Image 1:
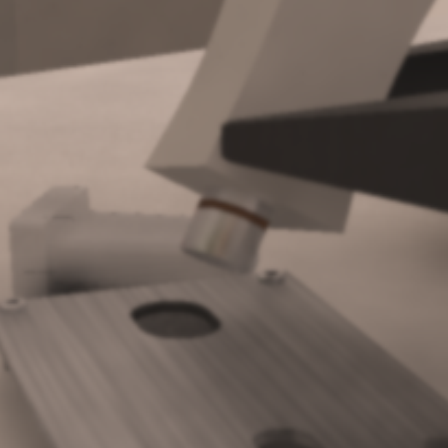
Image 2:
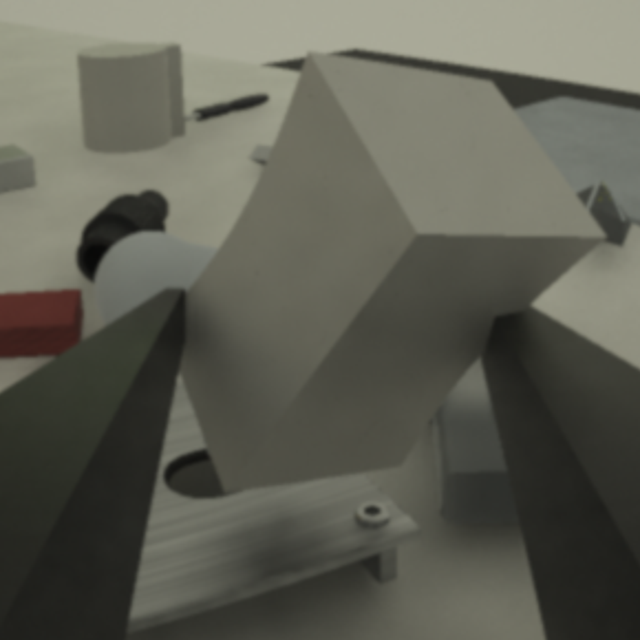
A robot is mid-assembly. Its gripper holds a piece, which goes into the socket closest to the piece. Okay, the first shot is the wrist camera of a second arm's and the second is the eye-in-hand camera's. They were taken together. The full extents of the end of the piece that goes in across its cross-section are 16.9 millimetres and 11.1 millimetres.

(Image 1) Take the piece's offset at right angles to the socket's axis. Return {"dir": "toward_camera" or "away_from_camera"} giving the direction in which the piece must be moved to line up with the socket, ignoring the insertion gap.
{"dir": "toward_camera"}
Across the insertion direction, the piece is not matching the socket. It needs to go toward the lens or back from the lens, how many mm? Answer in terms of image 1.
Toward the lens, 4 mm.
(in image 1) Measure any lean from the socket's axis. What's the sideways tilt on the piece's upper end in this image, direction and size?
Right, 24°
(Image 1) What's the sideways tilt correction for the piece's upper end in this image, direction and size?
Left, 24°
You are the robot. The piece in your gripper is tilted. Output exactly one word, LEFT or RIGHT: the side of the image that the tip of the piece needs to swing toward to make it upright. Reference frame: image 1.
RIGHT
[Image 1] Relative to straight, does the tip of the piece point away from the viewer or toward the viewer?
toward
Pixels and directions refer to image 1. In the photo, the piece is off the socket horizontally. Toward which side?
The right side
